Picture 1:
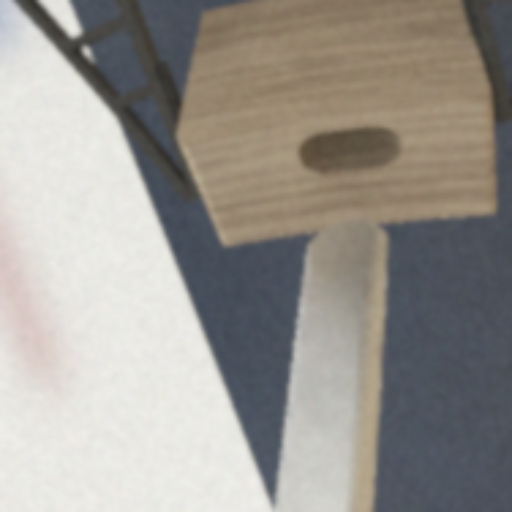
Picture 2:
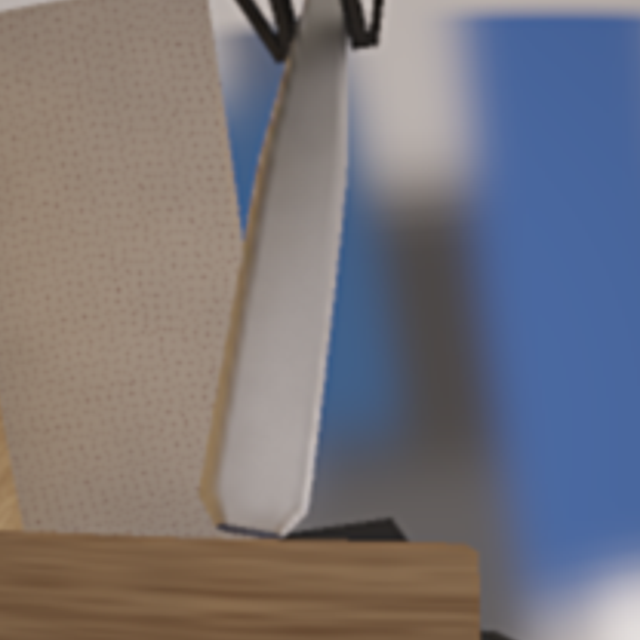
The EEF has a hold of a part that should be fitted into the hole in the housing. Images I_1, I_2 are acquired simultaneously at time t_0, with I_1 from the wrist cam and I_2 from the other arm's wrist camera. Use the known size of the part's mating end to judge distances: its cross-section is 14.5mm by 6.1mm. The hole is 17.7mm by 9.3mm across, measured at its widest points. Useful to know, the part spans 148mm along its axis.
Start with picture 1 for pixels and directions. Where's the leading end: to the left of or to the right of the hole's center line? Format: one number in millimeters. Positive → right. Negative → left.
-0.9

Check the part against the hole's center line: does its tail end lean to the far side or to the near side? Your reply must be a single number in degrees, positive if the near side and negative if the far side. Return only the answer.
-1.3

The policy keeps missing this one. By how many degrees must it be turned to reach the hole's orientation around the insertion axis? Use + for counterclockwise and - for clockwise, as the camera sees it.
-11.7°

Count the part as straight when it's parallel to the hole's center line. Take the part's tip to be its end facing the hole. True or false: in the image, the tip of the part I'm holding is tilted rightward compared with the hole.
True

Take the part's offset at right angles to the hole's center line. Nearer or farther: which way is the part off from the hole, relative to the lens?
Farther

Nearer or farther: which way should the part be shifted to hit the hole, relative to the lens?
Nearer

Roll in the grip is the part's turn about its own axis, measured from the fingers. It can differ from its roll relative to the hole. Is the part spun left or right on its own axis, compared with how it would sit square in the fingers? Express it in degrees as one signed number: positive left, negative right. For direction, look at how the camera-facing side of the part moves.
24.3
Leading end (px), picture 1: (349, 227)
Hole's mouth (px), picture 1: (350, 150)
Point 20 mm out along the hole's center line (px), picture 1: (354, 225)
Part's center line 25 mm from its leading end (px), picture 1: (339, 335)
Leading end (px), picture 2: (248, 532)
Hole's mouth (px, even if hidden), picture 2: (214, 556)
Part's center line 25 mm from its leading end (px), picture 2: (274, 362)
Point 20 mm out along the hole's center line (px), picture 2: (225, 397)
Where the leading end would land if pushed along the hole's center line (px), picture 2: (245, 583)
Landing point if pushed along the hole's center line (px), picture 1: (347, 203)

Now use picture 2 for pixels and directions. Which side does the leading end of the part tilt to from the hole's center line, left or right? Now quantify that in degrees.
5.3° left

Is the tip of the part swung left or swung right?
It's swung left.

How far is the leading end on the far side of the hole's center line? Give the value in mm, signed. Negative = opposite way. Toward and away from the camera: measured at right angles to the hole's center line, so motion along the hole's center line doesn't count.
12.1
